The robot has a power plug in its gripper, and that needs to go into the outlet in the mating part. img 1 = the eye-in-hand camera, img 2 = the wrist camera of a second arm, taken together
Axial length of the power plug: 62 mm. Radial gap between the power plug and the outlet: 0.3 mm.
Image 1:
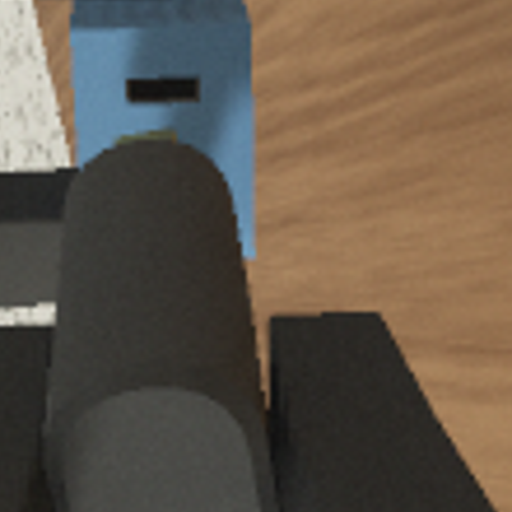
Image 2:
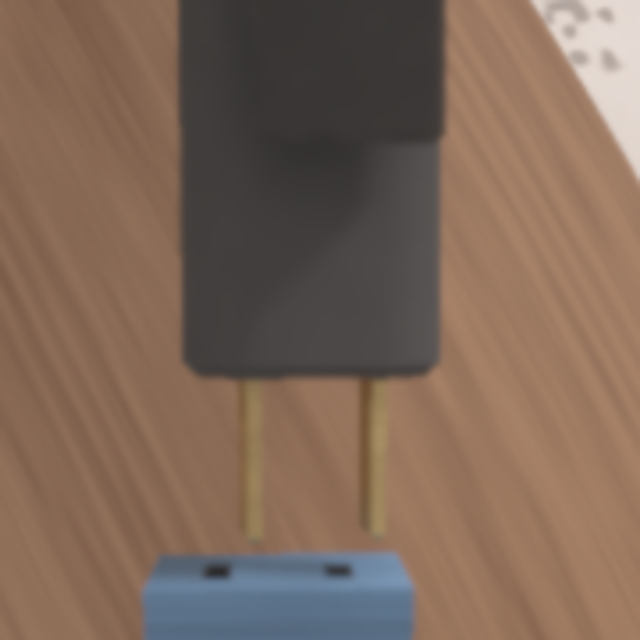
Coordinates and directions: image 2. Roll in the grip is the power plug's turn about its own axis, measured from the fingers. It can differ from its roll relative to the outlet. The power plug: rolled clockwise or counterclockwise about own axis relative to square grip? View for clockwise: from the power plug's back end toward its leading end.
Counterclockwise
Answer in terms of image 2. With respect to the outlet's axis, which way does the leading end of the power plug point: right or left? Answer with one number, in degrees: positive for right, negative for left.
-1
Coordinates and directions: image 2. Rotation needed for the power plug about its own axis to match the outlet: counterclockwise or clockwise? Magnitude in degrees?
8° clockwise
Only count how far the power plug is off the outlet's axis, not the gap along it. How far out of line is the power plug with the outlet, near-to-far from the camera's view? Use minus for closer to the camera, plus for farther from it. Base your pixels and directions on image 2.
-1.1 mm
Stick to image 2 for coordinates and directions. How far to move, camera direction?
1.1 mm away from the camera.
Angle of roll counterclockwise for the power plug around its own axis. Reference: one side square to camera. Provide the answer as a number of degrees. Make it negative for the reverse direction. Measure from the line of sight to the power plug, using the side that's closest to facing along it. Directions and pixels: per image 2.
+10
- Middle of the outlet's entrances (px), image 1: [165, 147]
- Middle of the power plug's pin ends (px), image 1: [156, 192]
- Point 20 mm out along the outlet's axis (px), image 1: [172, 221]
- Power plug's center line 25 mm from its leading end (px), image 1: [160, 299]
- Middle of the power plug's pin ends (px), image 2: [311, 535]
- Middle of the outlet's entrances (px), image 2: [278, 570]
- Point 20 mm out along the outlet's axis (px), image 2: [275, 380]
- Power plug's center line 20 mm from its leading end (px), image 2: [311, 341]
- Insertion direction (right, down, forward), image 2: [0.02, 0.97, 0.25]
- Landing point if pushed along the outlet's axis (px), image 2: [312, 572]
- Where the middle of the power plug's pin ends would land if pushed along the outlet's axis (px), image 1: [155, 178]
